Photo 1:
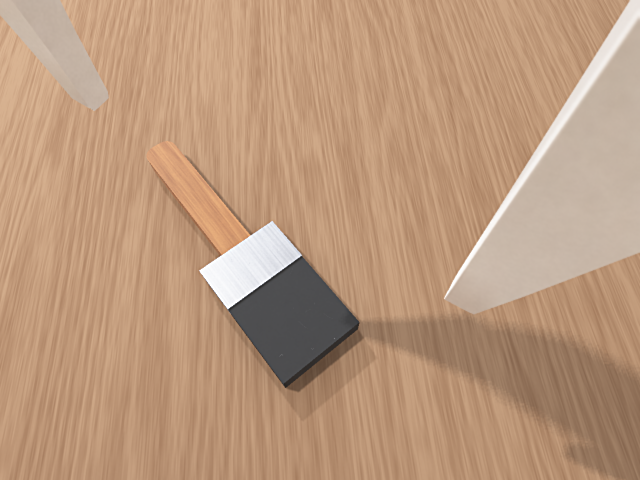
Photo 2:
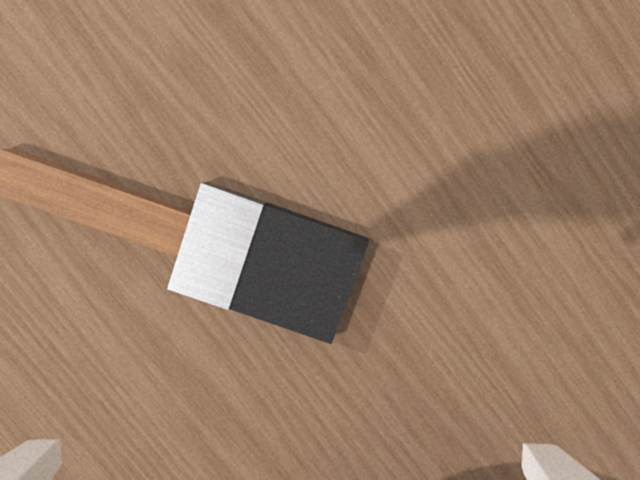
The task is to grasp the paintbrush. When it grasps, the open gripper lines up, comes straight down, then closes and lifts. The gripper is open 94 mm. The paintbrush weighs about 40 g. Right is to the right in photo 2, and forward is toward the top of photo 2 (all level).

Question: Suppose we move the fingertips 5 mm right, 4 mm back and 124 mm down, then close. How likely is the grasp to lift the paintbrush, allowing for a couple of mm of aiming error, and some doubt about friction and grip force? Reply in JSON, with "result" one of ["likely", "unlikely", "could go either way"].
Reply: {"result": "unlikely"}
